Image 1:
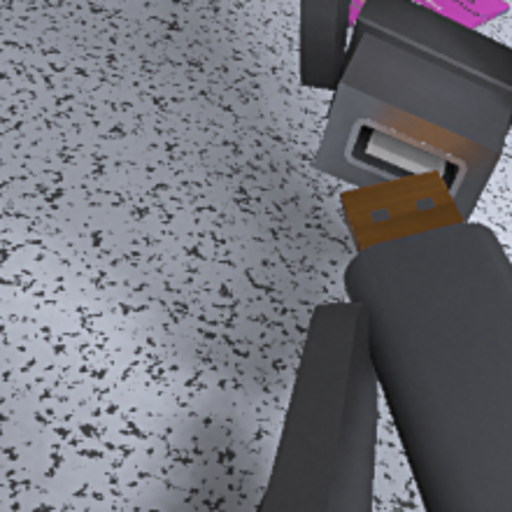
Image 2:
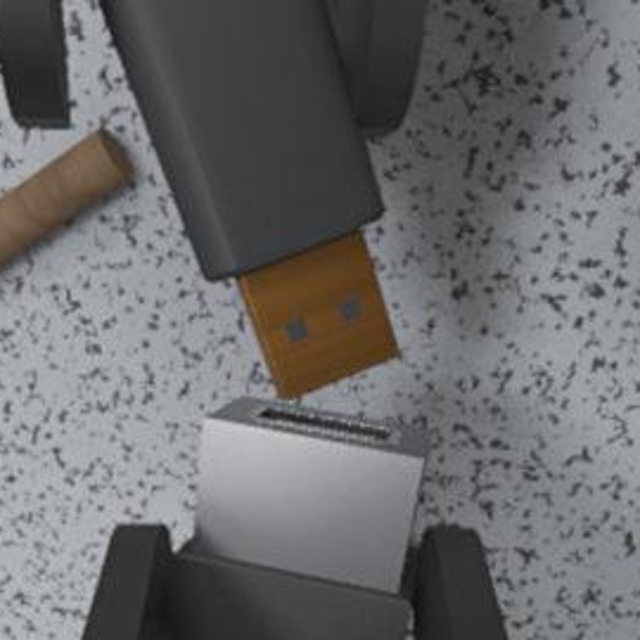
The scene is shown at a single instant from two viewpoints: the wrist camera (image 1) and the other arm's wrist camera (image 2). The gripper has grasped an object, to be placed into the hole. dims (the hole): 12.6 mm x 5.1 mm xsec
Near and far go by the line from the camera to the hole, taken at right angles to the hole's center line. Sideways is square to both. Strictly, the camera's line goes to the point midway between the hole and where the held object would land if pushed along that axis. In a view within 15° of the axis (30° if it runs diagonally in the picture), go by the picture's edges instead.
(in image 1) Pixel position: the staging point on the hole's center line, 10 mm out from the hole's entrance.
(389, 210)
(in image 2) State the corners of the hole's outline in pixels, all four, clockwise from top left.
(254, 417), (268, 407), (392, 430), (386, 442)
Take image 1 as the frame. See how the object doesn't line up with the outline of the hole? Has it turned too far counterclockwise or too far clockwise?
counterclockwise
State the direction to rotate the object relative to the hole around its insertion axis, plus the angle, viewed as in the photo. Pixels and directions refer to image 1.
clockwise, 24°
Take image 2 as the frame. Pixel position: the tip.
(338, 377)
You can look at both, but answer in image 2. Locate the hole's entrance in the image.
(324, 424)
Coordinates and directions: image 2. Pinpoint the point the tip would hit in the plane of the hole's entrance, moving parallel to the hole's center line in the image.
(332, 420)
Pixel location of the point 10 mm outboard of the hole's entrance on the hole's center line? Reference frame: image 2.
(340, 316)
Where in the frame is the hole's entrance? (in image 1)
(405, 161)
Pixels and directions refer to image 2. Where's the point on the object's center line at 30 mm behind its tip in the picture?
(222, 31)
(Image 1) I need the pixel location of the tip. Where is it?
(390, 194)
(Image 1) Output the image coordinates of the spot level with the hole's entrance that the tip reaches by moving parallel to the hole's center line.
(397, 174)
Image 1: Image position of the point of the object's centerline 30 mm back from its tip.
(476, 382)
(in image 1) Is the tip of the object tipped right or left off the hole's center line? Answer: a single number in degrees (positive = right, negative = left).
-27
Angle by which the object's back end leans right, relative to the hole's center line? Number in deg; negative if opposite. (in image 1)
27
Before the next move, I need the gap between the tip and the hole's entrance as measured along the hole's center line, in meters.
0.0042 m
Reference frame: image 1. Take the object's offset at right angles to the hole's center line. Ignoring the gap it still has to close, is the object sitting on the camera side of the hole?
No
